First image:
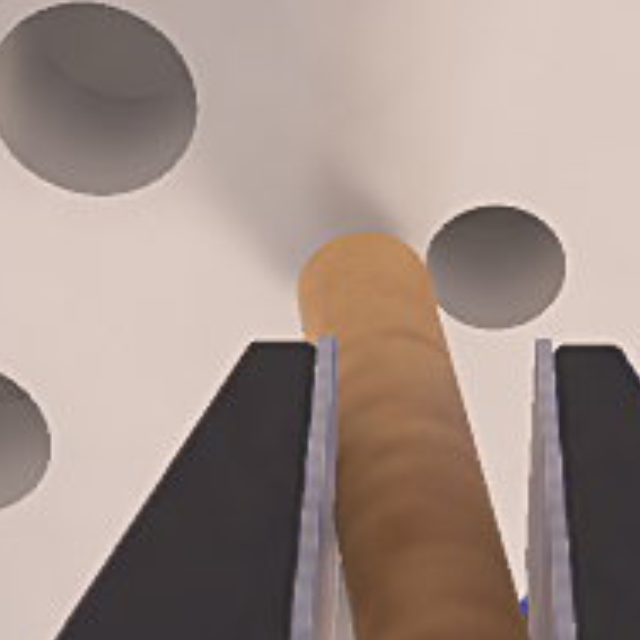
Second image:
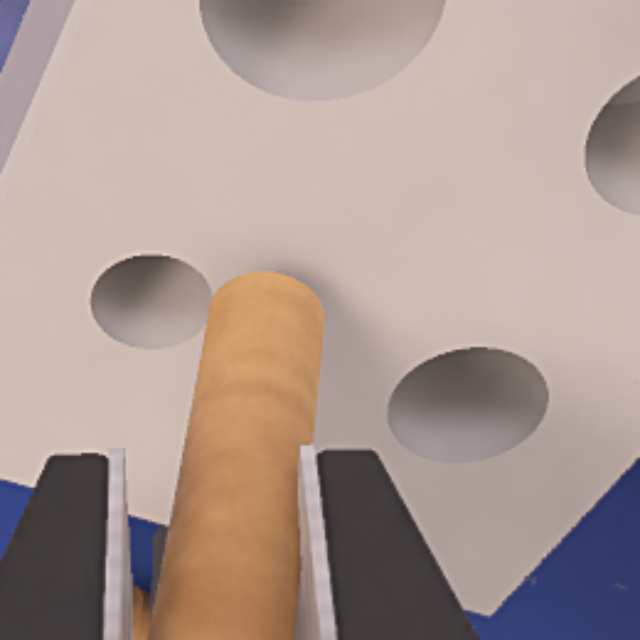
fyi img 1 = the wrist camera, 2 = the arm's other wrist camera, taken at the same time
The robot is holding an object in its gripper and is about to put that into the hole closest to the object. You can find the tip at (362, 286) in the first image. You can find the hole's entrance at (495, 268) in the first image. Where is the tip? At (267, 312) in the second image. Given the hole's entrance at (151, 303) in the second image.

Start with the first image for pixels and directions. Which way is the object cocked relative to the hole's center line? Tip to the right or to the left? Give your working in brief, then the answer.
Tip at (362, 286)
30 mm back along its center line: (422, 557)
If it were straight, that would be at (343, 557)
The difference has a component of 79.0 px to the right
At about 18.2 px/mm, that's 79.0 / 18.2 = 4.3 mm
Its rear end leans asin(4.3 / 30) = 8° that way, so its tip points to the left
So: left
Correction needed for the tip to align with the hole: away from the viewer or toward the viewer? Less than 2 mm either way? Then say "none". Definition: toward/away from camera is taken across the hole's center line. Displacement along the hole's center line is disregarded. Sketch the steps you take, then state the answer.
The first image: tip at (362, 286), hole at (495, 268)
The second image: tip at (267, 312), hole at (151, 303)
Let g be the gap along the axis, d the offset away from the first image's camera, and s the offset to the right in the first image
s ≈ -9.0 mm
In the first image it looks 0.8 mm out along the axis: 0.49 g + 0.87 d + 0.06 s = 0.8
In the second image it looks 0.6 mm out along the axis: 0.64 g - 0.77 d + 0.02 s = 0.6
Solving: g = 1.8 mm, d = 0.5 mm
So: none
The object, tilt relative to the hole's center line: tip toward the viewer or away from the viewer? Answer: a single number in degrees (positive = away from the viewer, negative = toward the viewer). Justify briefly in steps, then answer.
If it were straight, the object would be seen about 30° from end-on
It's seen about 31° from end-on
Its rear end leans 31 - 30 = 1° away from the viewer, so its tip points toward the viewer
So: -1
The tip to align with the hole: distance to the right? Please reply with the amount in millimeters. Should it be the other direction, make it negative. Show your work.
Tip at (362, 286), hole at (495, 268)
Gap along the axis ≈ 1.8 mm
Pushed straight in, it lands at (363, 273)
Its miss has a component of 131.9 px to the left
Scale that way ≈ 14.72 px/mm
Offset = 131.9 / 14.72 = 9.0 mm
So: 9.0
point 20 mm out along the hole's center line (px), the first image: (502, 432)
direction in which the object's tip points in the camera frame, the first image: [-0.14, -0.56, 0.82]
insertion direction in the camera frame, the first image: [0.00, -0.56, 0.83]
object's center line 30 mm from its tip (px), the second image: (224, 617)
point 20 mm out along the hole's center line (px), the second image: (151, 490)
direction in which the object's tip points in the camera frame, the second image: [0.13, -0.68, 0.72]
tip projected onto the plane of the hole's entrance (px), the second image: (266, 296)
